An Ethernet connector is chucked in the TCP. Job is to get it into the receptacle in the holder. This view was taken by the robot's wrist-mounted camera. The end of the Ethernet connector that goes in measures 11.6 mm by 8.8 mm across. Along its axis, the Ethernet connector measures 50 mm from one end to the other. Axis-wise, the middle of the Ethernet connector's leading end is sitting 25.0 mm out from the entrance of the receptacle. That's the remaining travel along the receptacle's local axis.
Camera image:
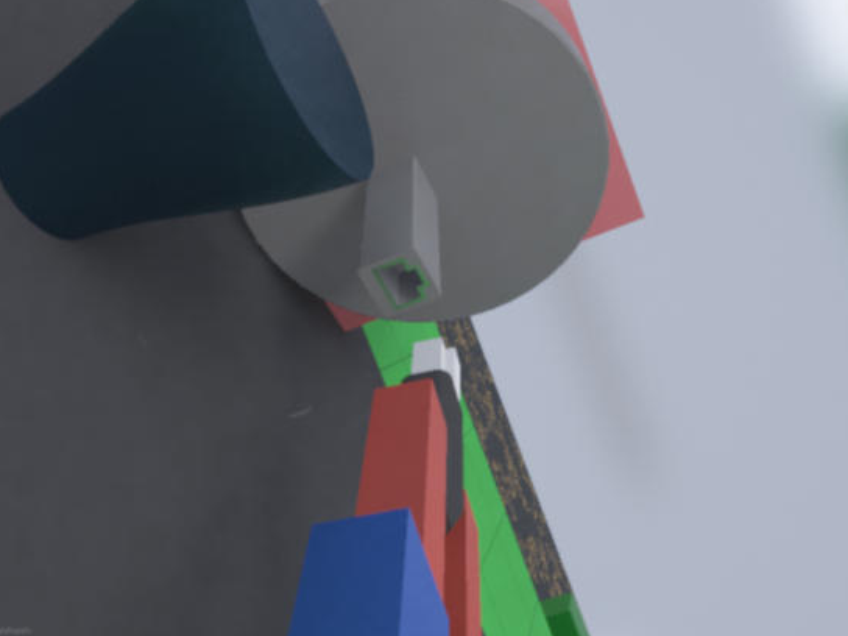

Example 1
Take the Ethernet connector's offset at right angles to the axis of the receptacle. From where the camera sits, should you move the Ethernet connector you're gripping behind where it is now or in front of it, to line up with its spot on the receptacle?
In front

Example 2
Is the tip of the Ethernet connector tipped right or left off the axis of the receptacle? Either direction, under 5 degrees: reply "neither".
neither

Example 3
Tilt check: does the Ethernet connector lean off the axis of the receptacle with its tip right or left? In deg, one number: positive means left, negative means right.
-3

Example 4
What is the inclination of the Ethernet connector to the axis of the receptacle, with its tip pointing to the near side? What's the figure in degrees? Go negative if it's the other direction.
-6

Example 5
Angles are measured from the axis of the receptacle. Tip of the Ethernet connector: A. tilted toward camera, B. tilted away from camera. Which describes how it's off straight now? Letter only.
B

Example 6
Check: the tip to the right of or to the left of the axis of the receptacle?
right

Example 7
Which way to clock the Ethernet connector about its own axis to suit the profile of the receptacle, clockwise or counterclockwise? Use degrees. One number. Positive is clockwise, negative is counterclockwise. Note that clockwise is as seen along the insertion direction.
-10

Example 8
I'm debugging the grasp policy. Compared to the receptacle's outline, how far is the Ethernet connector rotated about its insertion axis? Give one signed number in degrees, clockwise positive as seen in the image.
10°
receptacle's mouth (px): [399, 284]
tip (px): [434, 360]
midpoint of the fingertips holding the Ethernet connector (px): [429, 457]
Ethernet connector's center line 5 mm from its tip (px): [433, 372]
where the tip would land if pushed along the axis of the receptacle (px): [432, 296]
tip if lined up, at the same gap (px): [397, 347]
